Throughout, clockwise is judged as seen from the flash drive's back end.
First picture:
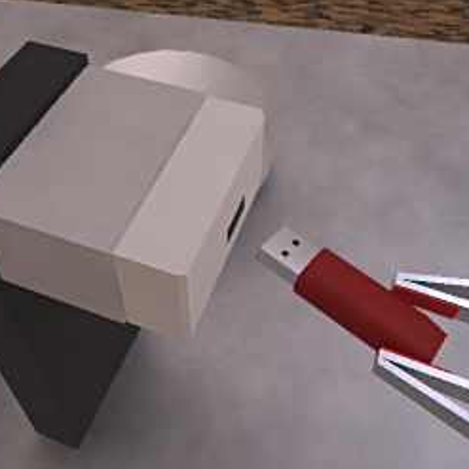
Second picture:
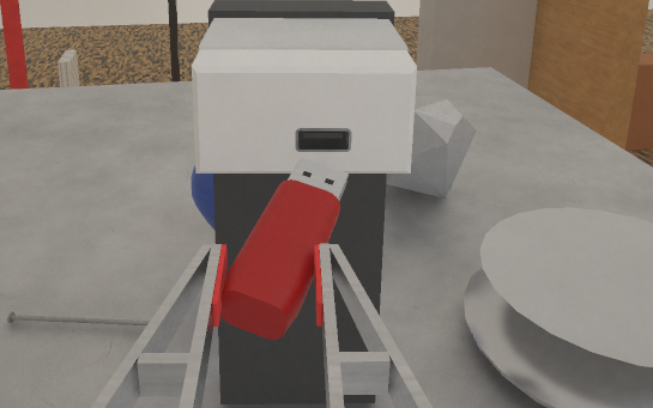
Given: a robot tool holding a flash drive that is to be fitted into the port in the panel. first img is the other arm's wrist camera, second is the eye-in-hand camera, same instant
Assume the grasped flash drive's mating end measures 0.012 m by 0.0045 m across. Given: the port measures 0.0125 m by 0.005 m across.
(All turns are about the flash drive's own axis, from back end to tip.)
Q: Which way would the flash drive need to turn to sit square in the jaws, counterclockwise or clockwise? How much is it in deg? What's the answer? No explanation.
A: 10.4° counterclockwise

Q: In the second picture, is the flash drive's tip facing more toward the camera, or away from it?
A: away
